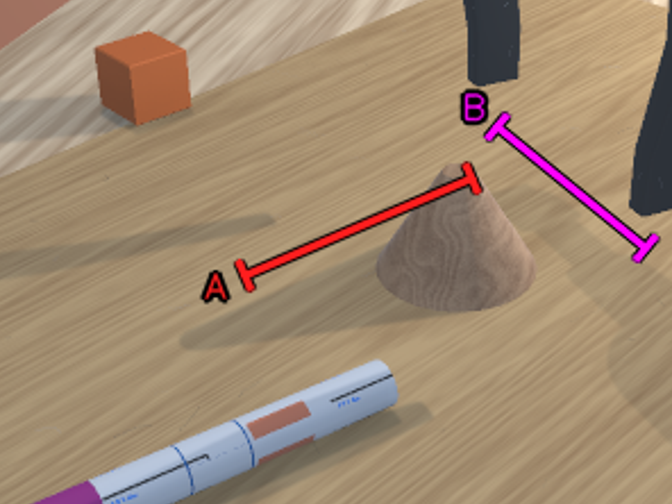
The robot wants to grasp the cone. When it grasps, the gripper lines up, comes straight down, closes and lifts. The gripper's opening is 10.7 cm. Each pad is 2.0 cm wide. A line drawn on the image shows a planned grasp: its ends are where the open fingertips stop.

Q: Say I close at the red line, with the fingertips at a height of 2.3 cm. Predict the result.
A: It slips out as the fingers close.
